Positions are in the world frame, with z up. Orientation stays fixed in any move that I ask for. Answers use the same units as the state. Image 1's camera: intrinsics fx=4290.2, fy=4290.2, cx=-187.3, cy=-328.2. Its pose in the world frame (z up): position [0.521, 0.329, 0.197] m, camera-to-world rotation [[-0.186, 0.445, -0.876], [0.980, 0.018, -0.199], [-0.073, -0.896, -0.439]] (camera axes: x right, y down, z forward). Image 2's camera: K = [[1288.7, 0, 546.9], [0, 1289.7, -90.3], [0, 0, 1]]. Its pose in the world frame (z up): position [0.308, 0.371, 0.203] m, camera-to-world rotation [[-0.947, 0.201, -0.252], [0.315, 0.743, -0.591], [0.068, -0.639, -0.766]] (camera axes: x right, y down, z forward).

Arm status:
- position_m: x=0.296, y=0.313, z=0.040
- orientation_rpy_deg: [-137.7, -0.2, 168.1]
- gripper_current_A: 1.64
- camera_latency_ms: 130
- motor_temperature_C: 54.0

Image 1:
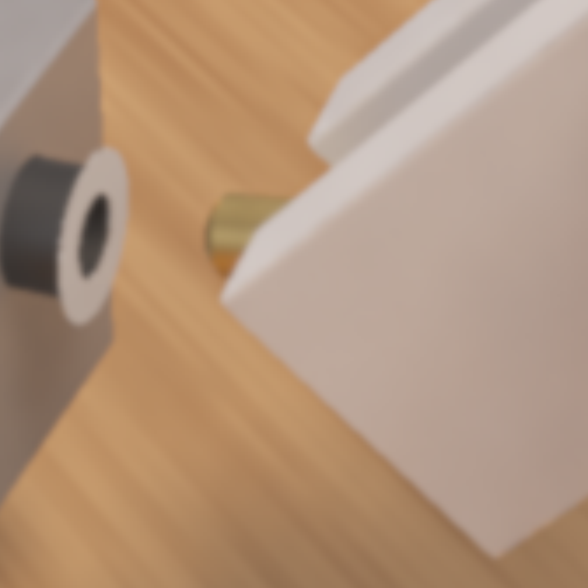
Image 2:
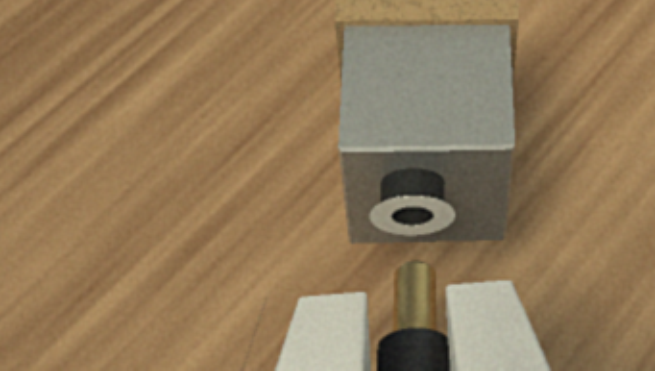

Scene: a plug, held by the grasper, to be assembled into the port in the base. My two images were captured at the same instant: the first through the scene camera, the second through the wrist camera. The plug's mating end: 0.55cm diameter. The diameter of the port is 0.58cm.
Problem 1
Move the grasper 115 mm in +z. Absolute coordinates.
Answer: x=0.296, y=0.313, z=0.155
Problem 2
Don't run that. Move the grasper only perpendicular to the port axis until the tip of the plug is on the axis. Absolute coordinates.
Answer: x=0.296, y=0.313, z=0.038
